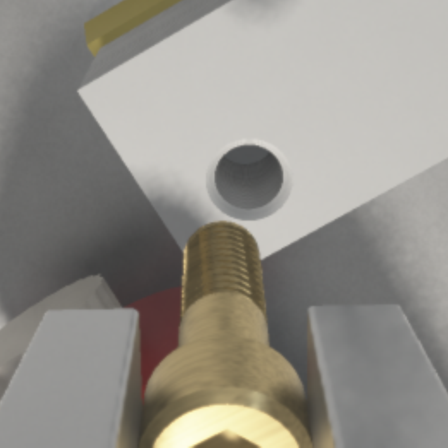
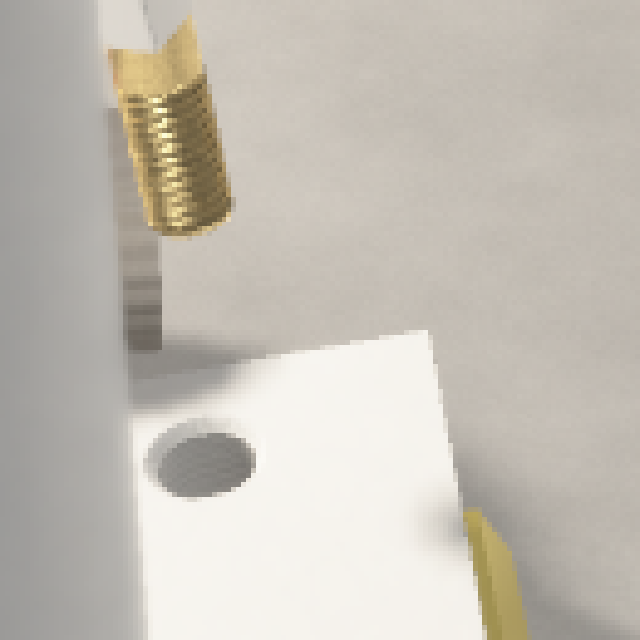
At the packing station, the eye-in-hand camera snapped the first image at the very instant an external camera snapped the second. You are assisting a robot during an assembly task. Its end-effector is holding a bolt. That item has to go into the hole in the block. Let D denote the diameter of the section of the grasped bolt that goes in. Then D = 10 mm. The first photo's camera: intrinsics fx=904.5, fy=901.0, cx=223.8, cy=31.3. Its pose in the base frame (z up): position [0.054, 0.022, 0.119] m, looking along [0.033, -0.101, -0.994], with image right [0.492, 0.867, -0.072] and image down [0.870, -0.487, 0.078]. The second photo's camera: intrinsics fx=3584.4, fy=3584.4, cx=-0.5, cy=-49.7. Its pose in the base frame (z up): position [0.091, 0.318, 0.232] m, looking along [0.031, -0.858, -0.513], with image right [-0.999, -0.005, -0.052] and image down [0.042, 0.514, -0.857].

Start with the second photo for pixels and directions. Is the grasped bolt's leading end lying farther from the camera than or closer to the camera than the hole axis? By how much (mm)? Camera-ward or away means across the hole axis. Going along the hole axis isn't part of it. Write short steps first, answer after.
The second photo: leading end at (190, 213), hole at (204, 456)
The first photo: leading end at (222, 254), hole at (249, 180)
Let g be the gap along the axis, d the offset away from the second photo's camera, and s the offset to the right in the second photo
s ≈ 4.6 mm
In the second photo it looks 26.0 mm out along the axis: 0.78 g + 0.63 d = 26.0
In the first photo it looks -4.4 mm across the axis (right is positive): -0.87 d - 0.5 s = -4.4
Solving: g = 31.4 mm, d = 2.4 mm
So: farther, 2.4 mm

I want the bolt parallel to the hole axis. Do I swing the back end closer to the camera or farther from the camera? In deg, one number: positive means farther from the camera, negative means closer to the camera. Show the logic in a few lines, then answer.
Leading end at (190, 213)
20 mm back along its center line: (156, 63)
If it were straight, that would be at (156, 63)
The difference has a component of 0.0 px farther from the camera
At about 5.05 px/mm, that's 0.0 / 5.05 = 0.0 mm
Its back end leans asin(0.0 / 20) = 0° that way
So: 0

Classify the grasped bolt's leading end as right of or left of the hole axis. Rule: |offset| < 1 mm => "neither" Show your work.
Leading end at (190, 213), hole at (204, 456)
Gap along the axis ≈ 31.5 mm
Pushed straight in, it lands at (240, 434)
Its miss has a component of 40.1 px right
Scale that way ≈ 8.8 px/mm
Offset = 40.1 / 8.8 = 4.6 mm
So: right
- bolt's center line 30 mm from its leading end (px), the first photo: (224, 393)
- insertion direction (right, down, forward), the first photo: [-0.01, -0.21, 0.98]
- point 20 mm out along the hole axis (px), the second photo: (172, 318)
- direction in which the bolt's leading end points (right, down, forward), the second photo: [0.21, 0.84, 0.50]
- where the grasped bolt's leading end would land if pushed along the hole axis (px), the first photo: (221, 167)

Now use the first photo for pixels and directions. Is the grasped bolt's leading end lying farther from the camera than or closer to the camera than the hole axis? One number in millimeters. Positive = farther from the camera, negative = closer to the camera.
-2.6

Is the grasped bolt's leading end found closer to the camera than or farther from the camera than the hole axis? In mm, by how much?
closer, 2.6 mm
